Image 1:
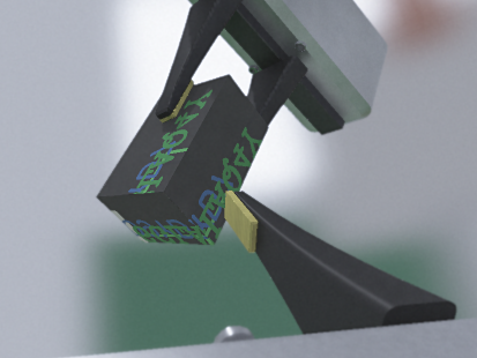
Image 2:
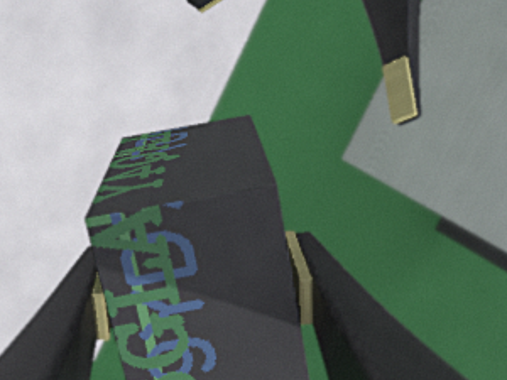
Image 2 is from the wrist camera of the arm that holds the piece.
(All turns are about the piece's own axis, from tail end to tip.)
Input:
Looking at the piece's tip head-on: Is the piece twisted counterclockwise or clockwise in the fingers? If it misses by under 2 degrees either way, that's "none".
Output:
Clockwise
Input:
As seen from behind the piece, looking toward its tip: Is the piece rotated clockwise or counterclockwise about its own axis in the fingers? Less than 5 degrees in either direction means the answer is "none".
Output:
Counterclockwise
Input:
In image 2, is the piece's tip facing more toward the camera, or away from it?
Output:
Away
